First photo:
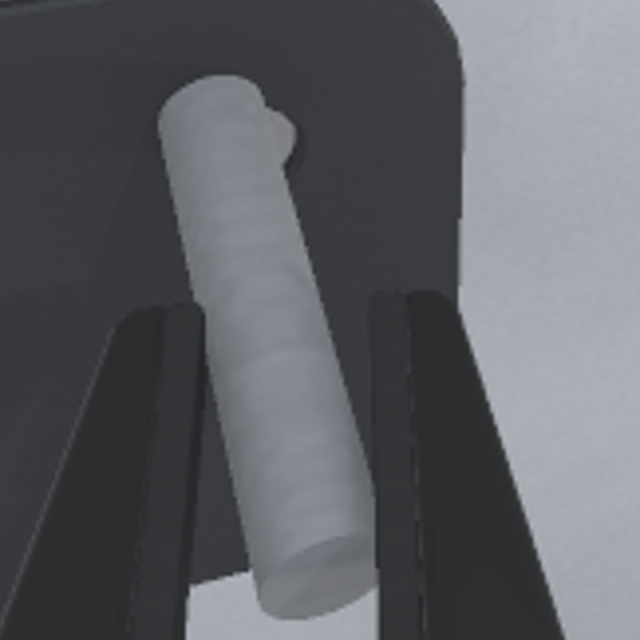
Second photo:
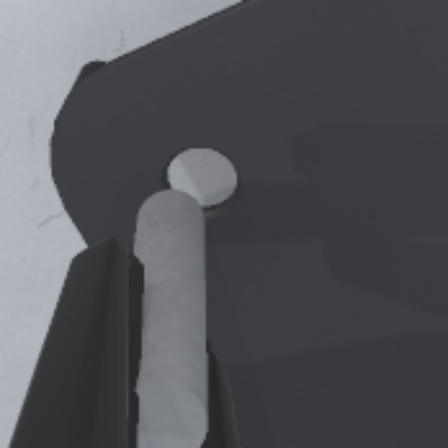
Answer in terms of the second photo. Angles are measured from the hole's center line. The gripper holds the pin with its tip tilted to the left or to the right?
The tip is tilted to the left.
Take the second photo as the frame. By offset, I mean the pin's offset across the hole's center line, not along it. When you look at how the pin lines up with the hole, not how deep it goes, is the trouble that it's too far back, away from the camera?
Yes
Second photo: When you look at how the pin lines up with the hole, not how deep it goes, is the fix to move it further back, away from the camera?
No
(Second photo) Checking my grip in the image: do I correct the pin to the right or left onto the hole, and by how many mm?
Right, 2.3 mm
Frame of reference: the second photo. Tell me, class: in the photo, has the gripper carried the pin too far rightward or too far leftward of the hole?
It has carried it too far leftward.
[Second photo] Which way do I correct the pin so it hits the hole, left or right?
right
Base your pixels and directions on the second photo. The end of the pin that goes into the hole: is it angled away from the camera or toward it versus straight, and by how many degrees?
Away from the camera, 7°
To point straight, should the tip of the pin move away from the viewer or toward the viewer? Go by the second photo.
toward
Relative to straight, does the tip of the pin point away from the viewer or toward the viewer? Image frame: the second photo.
away
